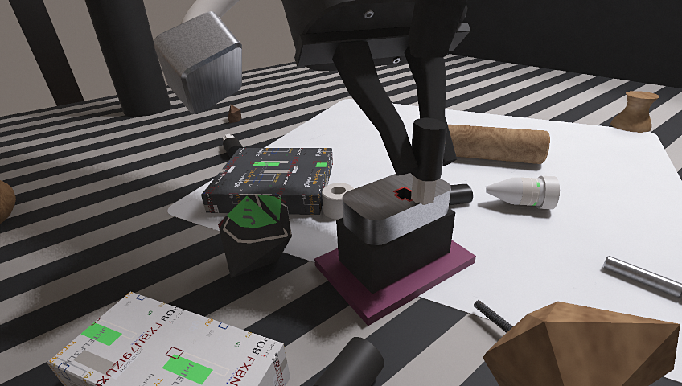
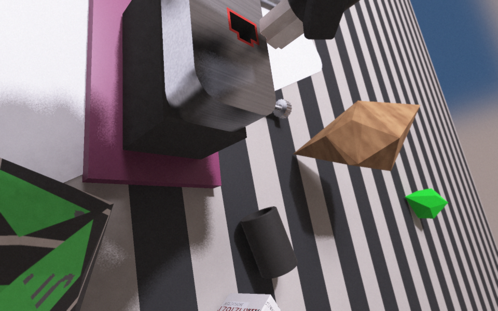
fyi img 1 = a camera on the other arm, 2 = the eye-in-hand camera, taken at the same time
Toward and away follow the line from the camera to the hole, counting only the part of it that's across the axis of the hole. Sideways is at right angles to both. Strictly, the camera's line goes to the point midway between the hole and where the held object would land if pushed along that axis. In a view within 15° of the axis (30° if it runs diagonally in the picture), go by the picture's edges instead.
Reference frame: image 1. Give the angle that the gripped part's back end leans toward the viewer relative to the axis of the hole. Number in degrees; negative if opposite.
-1

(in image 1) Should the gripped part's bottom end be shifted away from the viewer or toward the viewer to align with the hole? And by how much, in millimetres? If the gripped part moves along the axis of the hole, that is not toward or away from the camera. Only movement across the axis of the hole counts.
away, 8.0 mm

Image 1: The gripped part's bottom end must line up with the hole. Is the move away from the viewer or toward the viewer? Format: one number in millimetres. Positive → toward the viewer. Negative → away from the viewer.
-8.0

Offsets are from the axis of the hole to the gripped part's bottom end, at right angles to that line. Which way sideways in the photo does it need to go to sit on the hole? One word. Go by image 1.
left

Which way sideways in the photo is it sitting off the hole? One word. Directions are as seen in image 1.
right

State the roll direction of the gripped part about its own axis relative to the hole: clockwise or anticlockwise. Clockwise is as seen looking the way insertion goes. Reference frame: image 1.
clockwise

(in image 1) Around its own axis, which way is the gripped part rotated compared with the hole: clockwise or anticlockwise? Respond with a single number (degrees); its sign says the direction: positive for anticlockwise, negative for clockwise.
-11

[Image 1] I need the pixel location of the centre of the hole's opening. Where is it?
(406, 193)

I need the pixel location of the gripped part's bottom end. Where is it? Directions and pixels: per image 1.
(422, 198)

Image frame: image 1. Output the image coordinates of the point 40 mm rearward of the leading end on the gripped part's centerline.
(429, 127)

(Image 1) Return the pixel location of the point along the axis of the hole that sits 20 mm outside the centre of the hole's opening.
(408, 161)

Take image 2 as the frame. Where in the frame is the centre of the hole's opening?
(243, 27)

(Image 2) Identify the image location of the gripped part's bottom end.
(270, 35)

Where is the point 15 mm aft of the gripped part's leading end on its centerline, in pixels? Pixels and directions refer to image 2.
(302, 9)

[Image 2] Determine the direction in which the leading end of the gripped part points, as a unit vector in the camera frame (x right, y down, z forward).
[-0.68, 0.31, 0.66]

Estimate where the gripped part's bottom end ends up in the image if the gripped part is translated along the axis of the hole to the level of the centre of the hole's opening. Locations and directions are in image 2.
(265, 38)

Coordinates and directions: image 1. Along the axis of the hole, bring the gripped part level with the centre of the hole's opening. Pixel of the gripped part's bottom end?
(422, 202)

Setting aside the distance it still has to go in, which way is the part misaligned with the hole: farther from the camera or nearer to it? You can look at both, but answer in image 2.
Farther
